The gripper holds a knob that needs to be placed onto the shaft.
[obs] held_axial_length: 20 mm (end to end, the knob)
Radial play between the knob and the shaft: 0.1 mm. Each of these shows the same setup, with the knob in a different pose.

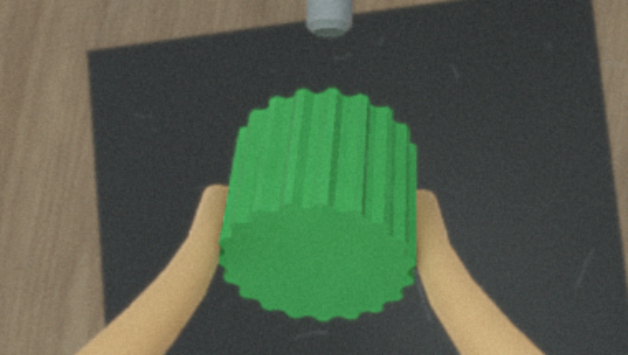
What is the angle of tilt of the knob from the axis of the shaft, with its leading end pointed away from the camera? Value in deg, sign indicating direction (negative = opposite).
+34.0

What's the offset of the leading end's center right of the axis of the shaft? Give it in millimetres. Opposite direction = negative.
-0.1

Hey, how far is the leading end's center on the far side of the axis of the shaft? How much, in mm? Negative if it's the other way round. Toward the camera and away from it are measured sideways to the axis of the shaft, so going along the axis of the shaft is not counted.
+0.1

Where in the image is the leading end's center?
[325, 154]

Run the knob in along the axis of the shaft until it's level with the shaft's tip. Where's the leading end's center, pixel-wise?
[328, 32]

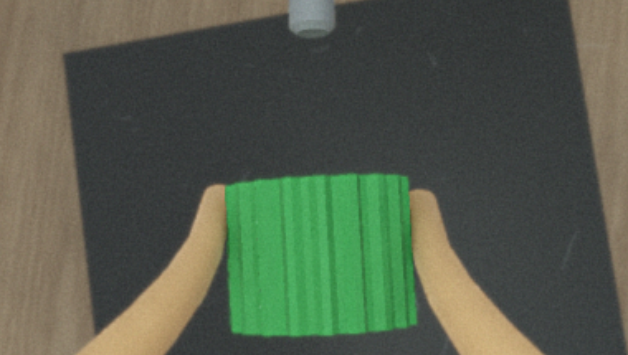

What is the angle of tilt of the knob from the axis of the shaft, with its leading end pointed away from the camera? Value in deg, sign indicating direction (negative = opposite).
-2.3

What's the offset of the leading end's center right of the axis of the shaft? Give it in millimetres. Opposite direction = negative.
0.0

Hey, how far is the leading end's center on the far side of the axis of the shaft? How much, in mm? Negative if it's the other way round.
-1.5

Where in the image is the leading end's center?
[315, 183]

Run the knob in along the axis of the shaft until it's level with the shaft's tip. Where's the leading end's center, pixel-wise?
[312, 30]

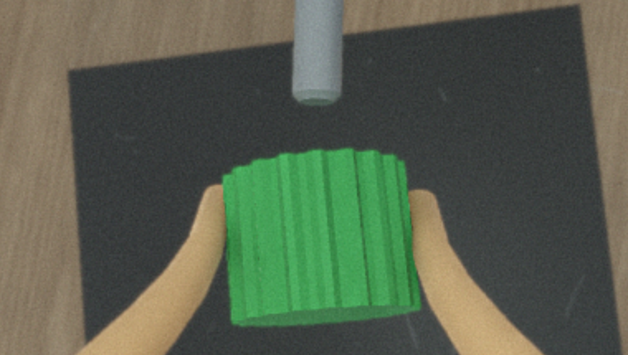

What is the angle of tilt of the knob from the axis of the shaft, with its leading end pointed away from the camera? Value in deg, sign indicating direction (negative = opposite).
+6.2

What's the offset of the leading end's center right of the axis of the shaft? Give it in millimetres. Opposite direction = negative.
-0.3

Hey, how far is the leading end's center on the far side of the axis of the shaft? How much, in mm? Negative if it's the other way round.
+4.9

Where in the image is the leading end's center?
[312, 174]

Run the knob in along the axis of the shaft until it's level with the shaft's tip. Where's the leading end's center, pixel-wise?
[314, 109]

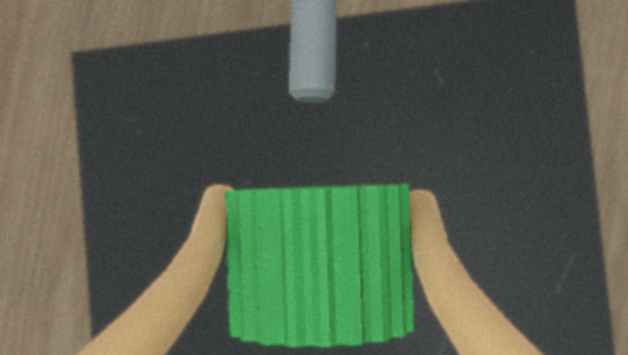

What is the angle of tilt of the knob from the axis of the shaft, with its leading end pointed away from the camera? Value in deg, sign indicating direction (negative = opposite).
-5.9

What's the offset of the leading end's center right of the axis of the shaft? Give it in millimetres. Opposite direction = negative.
+1.0

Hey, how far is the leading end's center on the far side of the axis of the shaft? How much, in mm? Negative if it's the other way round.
-4.6

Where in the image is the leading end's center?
[316, 187]

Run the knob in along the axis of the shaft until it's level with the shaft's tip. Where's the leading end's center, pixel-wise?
[318, 93]

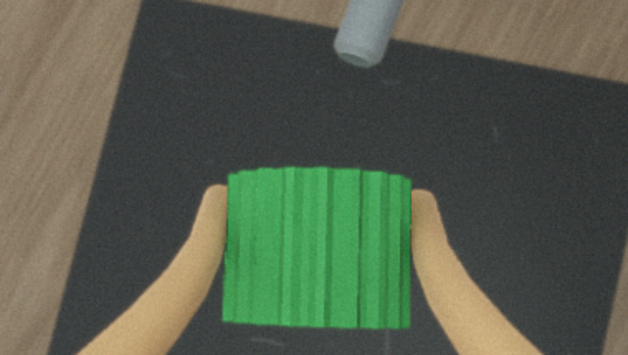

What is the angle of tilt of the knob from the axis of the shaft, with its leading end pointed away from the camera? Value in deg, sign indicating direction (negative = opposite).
+0.5

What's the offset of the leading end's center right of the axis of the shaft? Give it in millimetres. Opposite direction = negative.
+1.2

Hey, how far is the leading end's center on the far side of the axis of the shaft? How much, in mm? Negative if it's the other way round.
+8.6

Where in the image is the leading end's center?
[318, 180]

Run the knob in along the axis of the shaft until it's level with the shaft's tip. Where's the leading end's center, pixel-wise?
[357, 78]

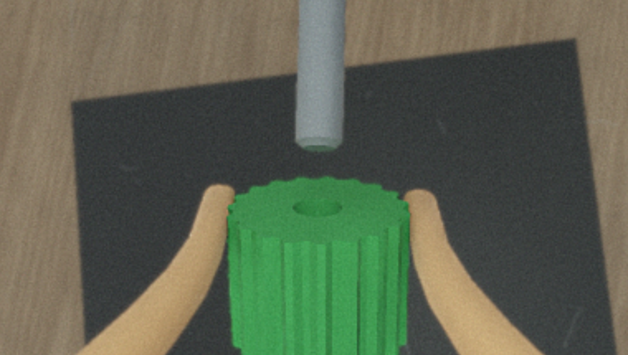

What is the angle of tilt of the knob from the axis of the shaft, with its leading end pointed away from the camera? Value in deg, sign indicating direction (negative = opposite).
-28.7

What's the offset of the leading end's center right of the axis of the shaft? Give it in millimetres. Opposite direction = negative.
0.0

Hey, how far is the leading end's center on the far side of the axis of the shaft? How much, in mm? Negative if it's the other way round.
0.0

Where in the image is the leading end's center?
[317, 207]

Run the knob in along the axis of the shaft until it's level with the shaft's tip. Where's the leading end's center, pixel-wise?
[318, 148]
